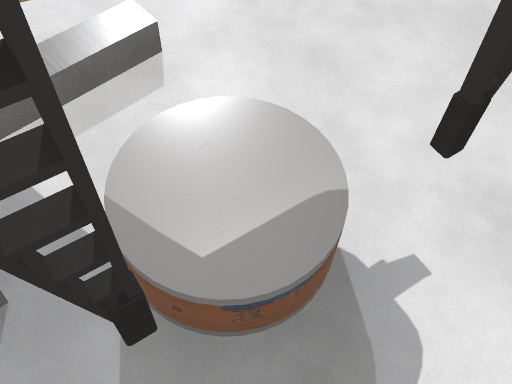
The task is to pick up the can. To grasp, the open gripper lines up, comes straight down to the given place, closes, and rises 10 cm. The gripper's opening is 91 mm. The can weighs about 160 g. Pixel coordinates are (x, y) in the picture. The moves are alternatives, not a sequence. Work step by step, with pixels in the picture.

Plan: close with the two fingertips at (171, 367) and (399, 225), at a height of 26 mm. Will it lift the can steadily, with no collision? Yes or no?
Way in: clear.
The fingers overlap it by 9 mm from their tips.
They only catch its edge, so the first finger pushes it aside.
Answer: No

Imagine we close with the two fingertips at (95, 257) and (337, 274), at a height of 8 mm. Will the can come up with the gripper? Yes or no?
Way in: clear.
The fingers overlap it by 27 mm from their tips.
Width at the pads: 77 mm
Once gripped, the pads press on it about 25° from head-on.
Weight: about 160 g
Center of mass: (228, 210), 18 mm horizontally from the middle of where it's gripped
The pads can hold that.
Answer: Yes

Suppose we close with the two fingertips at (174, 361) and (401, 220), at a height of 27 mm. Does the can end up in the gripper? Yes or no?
Way in: clear.
The fingers overlap it by 8 mm from their tips.
They only catch its edge, so the first finger pushes it aside.
Answer: No

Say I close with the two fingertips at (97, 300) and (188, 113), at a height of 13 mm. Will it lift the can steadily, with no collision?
Way in: clear.
The fingers overlap it by 22 mm from their tips.
They meet a corner or a slope.
That's too steep for friction to hold.
Answer: No

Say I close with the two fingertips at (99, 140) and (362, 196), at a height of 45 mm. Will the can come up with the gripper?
Way in: clear.
Between the pads: nothing. They close 10 mm short of it.
Answer: No.

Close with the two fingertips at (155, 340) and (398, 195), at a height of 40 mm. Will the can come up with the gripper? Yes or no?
Way in: clear.
Between the pads: nothing. They close 5 mm short of it.
Answer: No

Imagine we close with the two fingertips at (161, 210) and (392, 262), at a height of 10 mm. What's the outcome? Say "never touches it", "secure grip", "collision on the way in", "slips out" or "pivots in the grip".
Way in: a finger hits the can at (130, 175).
Answer: collision on the way in
